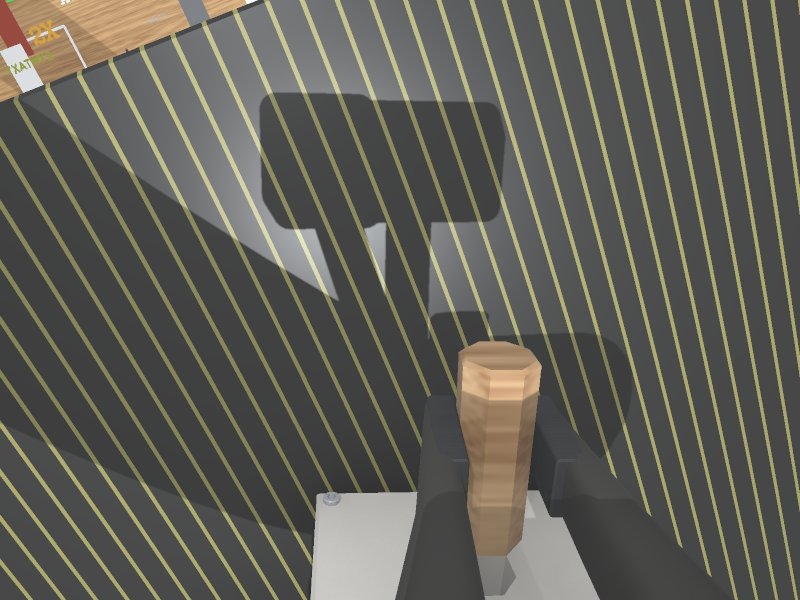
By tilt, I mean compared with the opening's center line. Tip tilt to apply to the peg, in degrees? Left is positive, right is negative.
+2°
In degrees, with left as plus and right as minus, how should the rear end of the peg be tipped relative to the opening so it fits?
-2°
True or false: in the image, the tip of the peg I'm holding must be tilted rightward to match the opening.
False
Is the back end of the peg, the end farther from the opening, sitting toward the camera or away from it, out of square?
Toward the camera
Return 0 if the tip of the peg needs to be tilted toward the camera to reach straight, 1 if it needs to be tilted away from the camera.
0
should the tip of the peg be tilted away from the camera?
no
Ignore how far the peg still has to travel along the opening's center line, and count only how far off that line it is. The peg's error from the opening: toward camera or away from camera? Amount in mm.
Away from camera, 5 mm.
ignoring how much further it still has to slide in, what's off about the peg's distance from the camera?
it's too far
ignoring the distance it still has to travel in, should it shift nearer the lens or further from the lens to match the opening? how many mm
nearer the lens, 5 mm
